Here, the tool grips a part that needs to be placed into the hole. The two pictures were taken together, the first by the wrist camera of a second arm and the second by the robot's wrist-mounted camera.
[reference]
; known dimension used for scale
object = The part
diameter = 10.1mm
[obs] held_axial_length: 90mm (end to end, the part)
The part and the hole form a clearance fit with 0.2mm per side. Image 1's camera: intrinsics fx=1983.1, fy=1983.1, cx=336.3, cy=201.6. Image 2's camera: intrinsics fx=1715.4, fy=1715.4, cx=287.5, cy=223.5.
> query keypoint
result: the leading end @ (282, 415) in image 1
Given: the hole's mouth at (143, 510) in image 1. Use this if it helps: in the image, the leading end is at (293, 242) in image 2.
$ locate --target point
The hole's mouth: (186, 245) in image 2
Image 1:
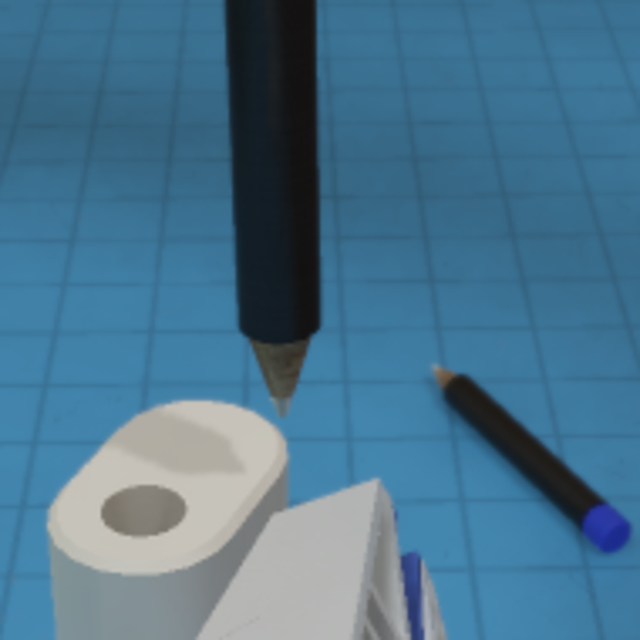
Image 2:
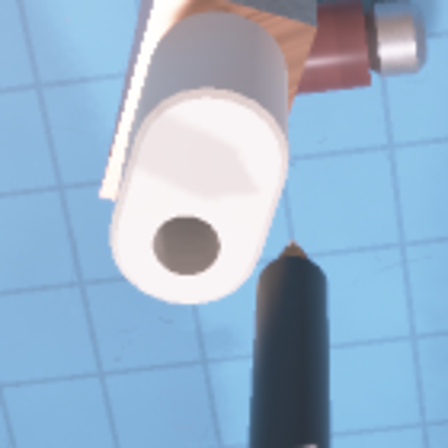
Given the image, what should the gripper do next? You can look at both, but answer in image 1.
Shift the part 17.3 mm left and 3.3 mm toward the camera. Then slide it straight in.
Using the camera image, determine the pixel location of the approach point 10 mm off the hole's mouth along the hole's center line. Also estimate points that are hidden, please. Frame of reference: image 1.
(140, 443)
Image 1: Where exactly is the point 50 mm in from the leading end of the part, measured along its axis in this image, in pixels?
(271, 38)
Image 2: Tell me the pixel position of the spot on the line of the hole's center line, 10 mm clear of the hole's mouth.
(183, 277)
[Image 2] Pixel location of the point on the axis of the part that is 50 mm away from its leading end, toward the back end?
(289, 436)
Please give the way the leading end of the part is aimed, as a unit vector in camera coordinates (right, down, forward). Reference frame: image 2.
[0.01, -0.46, 0.89]
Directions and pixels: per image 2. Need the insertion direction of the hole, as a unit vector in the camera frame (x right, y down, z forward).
[0.00, -0.46, 0.89]
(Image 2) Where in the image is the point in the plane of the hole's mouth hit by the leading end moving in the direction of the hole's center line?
(292, 208)
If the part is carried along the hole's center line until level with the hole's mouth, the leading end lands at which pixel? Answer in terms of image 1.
(283, 488)
